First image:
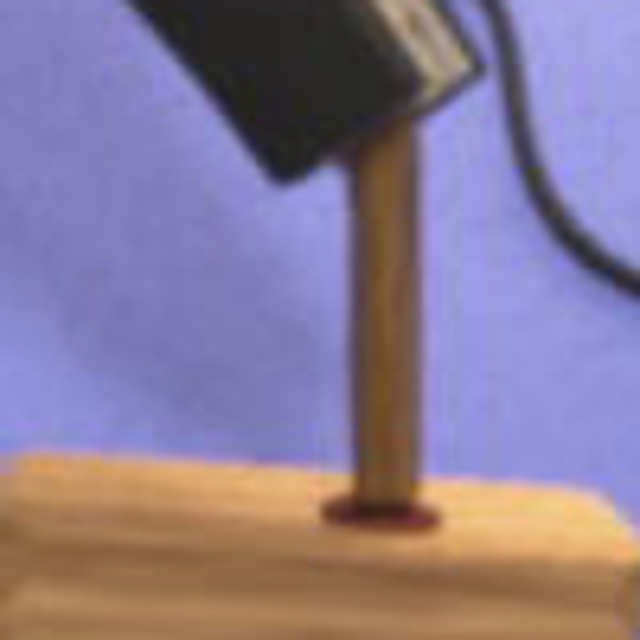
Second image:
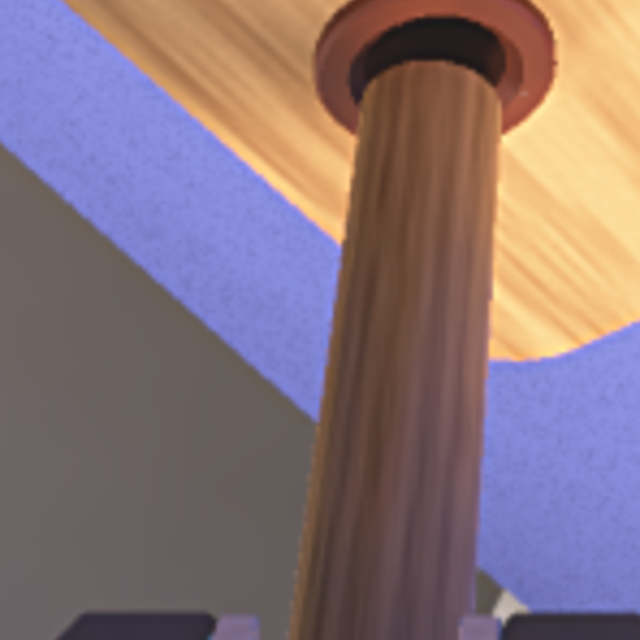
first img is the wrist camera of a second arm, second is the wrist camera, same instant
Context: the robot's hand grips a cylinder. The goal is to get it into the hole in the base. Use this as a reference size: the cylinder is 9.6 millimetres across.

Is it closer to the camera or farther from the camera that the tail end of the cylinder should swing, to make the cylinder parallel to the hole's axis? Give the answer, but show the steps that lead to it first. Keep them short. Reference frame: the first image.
If it were straight, the cylinder would be seen about 78° from end-on
It's seen about 73° from end-on
Its tail end leans 78 - 73 = 5° closer to the camera, so its tip points farther from the camera
Final answer: Farther
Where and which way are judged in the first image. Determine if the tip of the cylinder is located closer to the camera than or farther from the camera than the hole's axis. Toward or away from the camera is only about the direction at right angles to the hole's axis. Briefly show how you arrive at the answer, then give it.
The first image: tip at (386, 494), hole at (381, 506)
The second image: tip at (432, 105), hole at (436, 77)
Let g be the gap along the axis, d the offset away from the first image's camera, and s the offset to the right in the first image
s ≈ 0.5 mm
In the first image it looks 1.7 mm out along the axis: 0.98 g + 0.21 d = 1.7
In the second image it looks -0.4 mm across the axis (right is positive): 0.92 d + 0.39 s = -0.4
Solving: g = 1.9 mm, d = -0.6 mm
Final answer: Closer
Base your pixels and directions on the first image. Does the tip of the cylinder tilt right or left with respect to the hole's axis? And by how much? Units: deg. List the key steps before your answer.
Tip at (386, 494)
30 mm back along its center line: (385, 272)
If it were straight, that would be at (407, 270)
The difference has a component of 21.8 px left
At about 7.65 px/mm, that's 21.8 / 7.65 = 2.8 mm
Its tail end leans asin(2.8 / 30) = 5° that way, so its tip points right
Final answer: 5° right
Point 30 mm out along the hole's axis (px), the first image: (402, 284)
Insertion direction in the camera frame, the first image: [-0.08, 0.99, 0.11]
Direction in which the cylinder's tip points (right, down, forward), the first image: [0.02, 0.98, 0.19]
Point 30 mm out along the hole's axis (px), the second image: (465, 472)
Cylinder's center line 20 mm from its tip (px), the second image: (408, 348)
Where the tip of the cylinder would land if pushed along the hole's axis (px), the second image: (430, 84)
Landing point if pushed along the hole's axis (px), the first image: (385, 507)
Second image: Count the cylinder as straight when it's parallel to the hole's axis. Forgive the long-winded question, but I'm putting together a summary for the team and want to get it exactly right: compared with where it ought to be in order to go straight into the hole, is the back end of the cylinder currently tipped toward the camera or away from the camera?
Toward
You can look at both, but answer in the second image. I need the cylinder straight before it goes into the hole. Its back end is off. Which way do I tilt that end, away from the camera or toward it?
Away from the camera.
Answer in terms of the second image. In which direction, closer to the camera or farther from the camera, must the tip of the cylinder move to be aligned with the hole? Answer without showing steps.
Closer
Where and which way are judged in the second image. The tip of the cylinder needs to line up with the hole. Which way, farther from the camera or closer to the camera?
Closer
